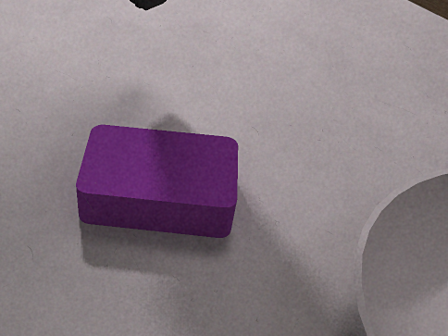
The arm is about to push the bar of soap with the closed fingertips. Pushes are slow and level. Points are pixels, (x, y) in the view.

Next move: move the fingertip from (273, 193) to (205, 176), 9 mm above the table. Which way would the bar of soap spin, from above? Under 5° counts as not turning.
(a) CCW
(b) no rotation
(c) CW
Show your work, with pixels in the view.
In the view, it goes mostly left.
The center of mass is at (159, 179).
The push's line passes above the center of mass.
Pushing left, above the center of mass, turns it counterclockwise.
Answer: a
